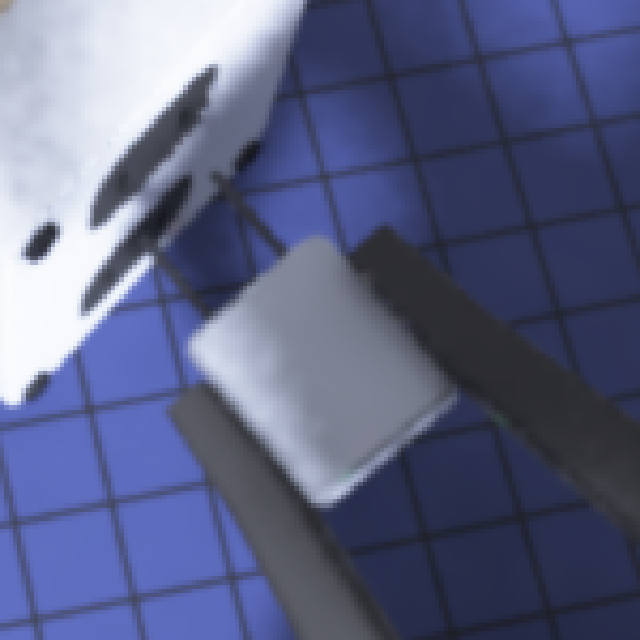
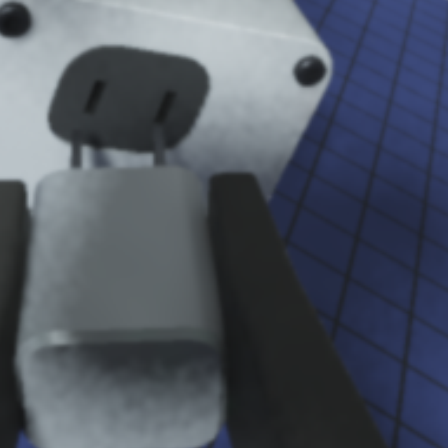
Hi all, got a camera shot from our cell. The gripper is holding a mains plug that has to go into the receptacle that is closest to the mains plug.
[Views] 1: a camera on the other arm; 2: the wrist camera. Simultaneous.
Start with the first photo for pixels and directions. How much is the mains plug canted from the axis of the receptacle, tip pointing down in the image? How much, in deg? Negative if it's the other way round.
-10
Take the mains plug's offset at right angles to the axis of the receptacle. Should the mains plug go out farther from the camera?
No
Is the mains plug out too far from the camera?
Yes
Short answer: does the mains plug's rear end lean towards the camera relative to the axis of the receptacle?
Yes
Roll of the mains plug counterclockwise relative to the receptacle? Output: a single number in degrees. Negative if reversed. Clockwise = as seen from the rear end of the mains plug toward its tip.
20
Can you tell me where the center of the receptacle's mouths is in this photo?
(153, 149)
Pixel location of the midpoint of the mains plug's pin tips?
(179, 207)
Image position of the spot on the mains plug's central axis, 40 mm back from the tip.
(373, 433)
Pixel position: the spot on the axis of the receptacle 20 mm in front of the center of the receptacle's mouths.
(268, 241)
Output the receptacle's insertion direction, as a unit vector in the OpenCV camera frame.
[-0.75, -0.64, 0.16]
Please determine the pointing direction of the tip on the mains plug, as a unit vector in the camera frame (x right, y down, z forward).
[-0.62, -0.77, 0.19]
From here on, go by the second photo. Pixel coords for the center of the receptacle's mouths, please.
(130, 102)
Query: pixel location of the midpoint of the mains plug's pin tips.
(117, 142)
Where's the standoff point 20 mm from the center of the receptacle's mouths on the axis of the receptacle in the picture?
(159, 191)
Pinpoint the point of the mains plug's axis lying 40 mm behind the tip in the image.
(122, 373)
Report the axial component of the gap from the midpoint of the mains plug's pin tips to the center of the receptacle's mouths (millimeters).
8 mm
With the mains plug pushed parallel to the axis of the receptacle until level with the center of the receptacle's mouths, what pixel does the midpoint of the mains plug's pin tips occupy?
(108, 111)
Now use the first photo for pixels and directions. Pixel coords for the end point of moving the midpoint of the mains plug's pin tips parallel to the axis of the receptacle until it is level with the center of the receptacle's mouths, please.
(136, 173)
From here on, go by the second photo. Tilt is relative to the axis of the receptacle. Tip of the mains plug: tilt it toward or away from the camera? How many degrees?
Toward, 5°
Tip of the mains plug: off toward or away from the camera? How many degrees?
Away, 5°
